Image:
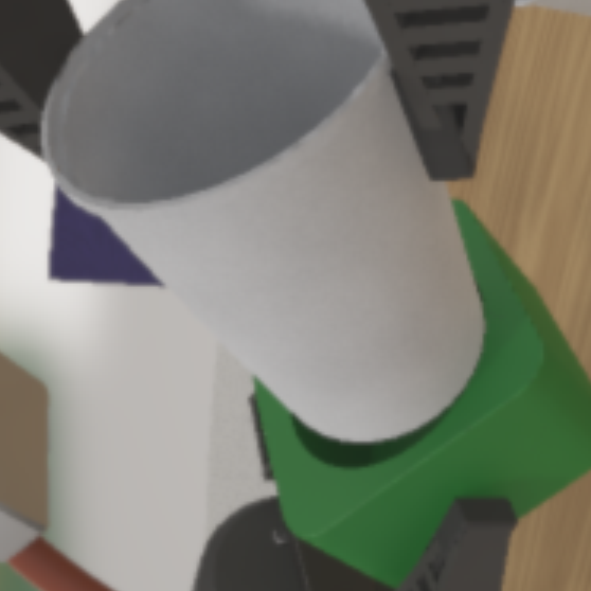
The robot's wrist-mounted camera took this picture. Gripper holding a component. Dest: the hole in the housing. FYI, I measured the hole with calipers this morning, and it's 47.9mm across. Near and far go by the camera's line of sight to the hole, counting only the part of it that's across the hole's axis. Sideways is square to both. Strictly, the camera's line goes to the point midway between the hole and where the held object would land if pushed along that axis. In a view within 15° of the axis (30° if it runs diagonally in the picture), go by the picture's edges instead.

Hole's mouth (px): [382, 356]
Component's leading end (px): [376, 338]
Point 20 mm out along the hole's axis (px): [319, 300]
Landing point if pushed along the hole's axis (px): [400, 360]
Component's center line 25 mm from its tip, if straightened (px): [293, 262]

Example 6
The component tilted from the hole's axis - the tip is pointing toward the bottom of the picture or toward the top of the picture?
Down

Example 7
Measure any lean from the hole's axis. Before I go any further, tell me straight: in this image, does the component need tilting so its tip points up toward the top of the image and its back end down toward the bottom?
Yes

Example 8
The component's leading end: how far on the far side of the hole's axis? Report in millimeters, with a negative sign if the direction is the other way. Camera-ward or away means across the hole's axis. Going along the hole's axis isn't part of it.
-5

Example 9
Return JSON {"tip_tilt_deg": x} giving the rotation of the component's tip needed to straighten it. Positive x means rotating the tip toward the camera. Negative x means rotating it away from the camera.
{"tip_tilt_deg": 16}

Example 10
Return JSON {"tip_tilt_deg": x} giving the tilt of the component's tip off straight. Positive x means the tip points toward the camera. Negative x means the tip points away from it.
{"tip_tilt_deg": -16}
